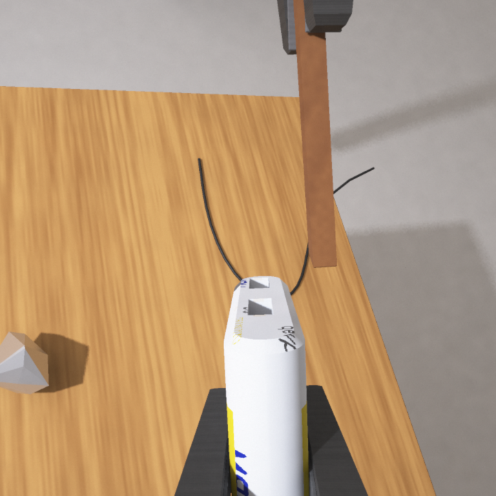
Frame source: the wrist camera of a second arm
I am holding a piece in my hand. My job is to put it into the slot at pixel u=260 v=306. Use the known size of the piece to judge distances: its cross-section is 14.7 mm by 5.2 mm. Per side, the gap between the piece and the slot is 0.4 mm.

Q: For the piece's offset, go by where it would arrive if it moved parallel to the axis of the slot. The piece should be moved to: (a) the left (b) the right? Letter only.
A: a
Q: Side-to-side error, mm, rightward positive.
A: 15.0 mm
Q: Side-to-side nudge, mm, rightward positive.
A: -15.0 mm
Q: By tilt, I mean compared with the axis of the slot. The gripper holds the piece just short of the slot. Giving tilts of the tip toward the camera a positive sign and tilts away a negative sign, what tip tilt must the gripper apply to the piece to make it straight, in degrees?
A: +4°
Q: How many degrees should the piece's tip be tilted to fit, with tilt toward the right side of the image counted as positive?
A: -2°
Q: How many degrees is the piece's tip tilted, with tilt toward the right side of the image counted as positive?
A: 2°
